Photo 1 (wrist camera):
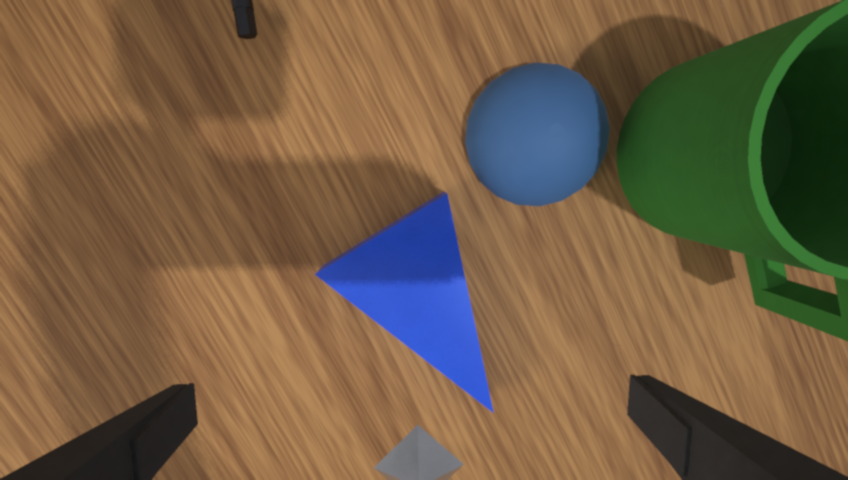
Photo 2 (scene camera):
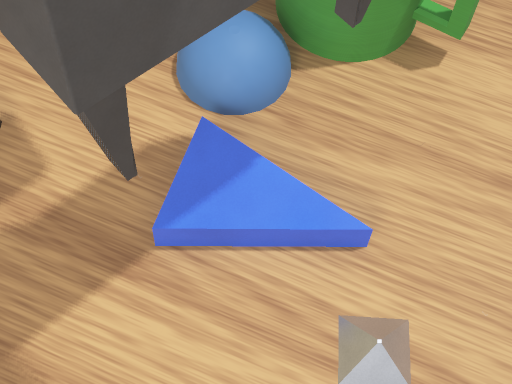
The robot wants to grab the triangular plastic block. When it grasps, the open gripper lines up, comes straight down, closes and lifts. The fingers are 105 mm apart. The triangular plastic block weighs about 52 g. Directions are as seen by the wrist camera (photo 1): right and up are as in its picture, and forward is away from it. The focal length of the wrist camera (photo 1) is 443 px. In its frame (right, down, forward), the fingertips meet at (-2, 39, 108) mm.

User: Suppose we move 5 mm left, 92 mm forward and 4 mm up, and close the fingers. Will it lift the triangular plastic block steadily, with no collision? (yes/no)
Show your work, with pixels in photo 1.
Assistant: Open fingertips: (291, 317) and (524, 314)
Their height above the table: 10 mm
Way in: clear.
The fingers overlap it by 9 mm from their tips.
Width at the pads: 45 mm
Once gripped, the pads press on it about 20° from head-on.
Weight: about 52 g
Center of mass: (419, 291), 11 mm horizontally from the middle of where it's gripped
The pads can hold that.
Answer: yes
